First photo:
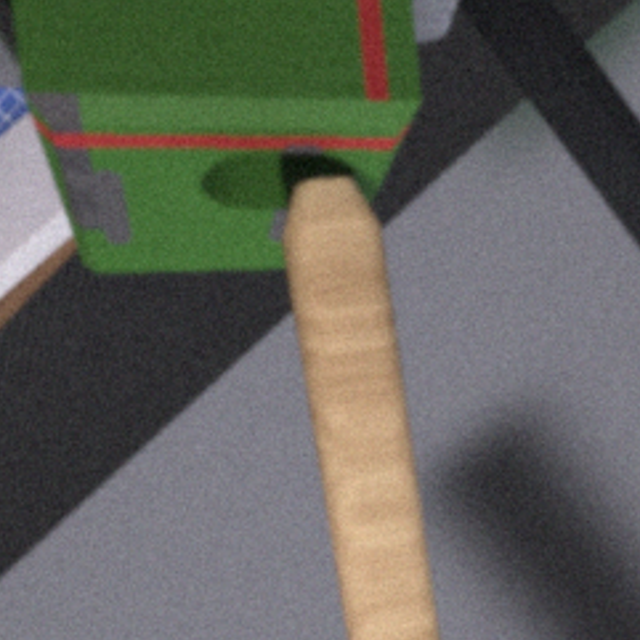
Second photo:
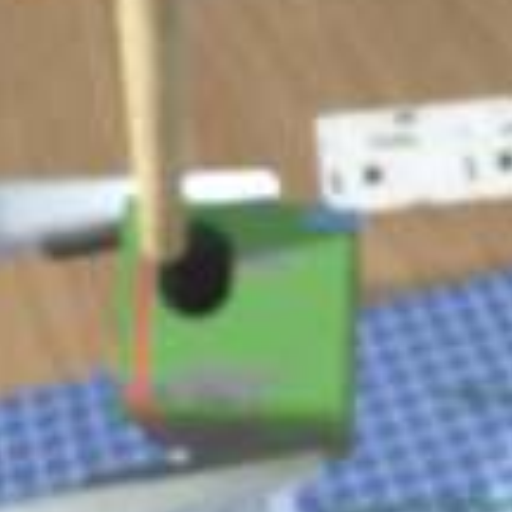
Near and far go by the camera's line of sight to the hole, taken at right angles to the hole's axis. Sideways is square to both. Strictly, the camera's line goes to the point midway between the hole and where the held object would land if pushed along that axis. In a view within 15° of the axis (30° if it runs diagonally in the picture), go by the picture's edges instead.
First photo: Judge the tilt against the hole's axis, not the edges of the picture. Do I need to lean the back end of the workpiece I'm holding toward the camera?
Yes.
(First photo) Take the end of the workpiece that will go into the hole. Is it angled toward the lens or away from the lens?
Toward the lens
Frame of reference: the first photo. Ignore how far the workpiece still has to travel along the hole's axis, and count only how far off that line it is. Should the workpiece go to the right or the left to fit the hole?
It should go to the left.
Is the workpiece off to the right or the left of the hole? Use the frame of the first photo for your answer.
It's off to the right.
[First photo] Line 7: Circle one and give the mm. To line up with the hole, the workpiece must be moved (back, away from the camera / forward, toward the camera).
Back, away from the camera, 3.3 mm
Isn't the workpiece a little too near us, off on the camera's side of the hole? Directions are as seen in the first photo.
Yes
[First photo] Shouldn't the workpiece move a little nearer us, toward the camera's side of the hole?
No
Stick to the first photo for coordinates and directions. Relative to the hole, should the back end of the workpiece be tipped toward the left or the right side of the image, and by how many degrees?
Toward the left side, 4 degrees
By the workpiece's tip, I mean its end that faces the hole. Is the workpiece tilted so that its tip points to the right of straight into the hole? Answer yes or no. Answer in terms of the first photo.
no
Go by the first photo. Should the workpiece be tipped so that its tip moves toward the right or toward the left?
Its tip should move toward the right.
